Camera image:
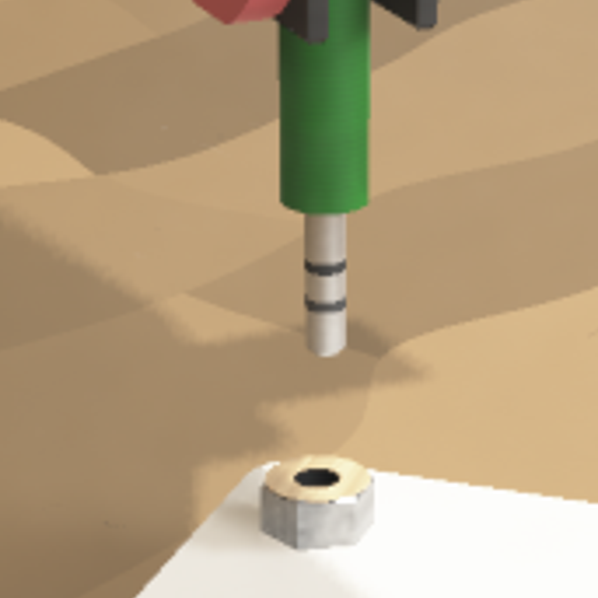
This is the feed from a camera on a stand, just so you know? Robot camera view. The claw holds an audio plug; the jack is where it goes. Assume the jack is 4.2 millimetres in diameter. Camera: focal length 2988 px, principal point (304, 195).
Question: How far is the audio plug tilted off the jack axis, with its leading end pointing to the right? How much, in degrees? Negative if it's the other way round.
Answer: 0.0
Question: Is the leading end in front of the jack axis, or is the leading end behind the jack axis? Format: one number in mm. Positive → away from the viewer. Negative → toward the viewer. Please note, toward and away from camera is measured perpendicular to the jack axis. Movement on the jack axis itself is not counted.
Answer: 0.7
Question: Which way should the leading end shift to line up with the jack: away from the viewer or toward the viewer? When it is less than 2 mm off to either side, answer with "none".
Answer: none
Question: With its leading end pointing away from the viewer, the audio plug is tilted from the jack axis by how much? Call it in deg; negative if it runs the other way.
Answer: 0.0
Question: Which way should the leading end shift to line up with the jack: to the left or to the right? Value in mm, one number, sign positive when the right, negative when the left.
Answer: -0.8
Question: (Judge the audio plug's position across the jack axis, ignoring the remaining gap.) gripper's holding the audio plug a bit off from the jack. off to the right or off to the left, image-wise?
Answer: to the right
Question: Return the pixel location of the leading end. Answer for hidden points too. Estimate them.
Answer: (325, 350)
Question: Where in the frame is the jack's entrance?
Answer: (317, 478)
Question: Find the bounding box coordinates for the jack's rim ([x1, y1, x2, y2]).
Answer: [293, 468, 341, 488]
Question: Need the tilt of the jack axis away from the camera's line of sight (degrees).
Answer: 64.9
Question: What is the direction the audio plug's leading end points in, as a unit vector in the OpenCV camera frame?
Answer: [0.01, 0.94, 0.34]
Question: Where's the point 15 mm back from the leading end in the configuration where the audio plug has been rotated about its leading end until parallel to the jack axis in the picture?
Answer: (324, 188)
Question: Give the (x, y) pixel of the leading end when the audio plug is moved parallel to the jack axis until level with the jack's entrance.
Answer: (326, 475)
